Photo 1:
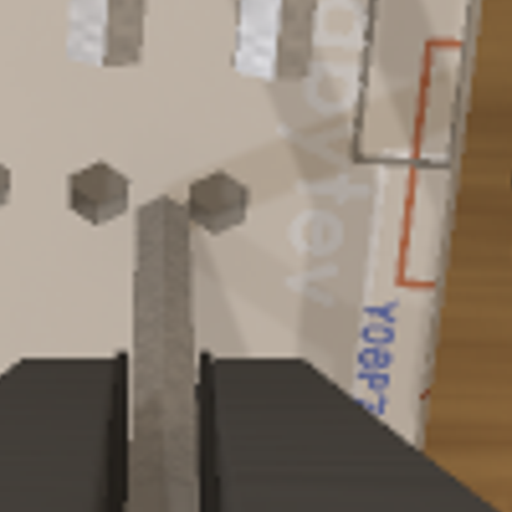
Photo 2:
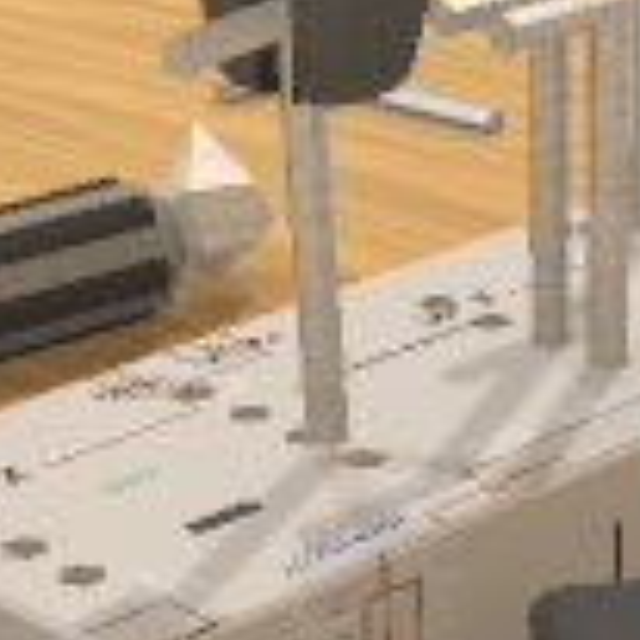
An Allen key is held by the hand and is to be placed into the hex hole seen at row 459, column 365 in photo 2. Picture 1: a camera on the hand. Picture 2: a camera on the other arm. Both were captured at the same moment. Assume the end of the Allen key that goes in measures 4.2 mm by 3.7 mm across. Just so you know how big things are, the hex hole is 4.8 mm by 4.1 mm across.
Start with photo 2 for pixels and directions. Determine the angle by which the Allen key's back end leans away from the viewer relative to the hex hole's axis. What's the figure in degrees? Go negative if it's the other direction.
-2
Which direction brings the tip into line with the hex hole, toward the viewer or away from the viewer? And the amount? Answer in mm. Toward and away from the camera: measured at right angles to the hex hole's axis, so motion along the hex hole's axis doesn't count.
Toward, 2 mm
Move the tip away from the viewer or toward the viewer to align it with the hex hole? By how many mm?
Toward, 2 mm
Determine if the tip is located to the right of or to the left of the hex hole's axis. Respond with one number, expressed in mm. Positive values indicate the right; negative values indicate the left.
-3
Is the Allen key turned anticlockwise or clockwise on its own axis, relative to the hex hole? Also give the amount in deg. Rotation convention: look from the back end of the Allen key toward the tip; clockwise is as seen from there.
Anticlockwise, 4 deg
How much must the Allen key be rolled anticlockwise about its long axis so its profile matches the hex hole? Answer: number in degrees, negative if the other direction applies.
-4
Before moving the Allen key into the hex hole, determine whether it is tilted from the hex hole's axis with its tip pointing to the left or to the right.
Right
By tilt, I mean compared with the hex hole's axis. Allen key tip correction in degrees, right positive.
-2
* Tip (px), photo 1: [162, 221]
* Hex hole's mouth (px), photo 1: [217, 202]
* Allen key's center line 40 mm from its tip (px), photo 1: [163, 501]
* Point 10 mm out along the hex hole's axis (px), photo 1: [221, 249]
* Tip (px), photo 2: [328, 440]
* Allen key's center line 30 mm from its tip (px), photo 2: [306, 151]
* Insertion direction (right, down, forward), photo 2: [0.01, 0.89, 0.45]
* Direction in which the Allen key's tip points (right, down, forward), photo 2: [0.05, 0.87, 0.49]
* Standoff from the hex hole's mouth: 1 mm
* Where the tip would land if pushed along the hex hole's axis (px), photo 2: [328, 452]
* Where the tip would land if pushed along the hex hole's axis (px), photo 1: [162, 215]
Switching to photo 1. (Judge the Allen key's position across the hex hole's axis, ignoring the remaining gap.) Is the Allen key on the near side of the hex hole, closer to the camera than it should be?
No
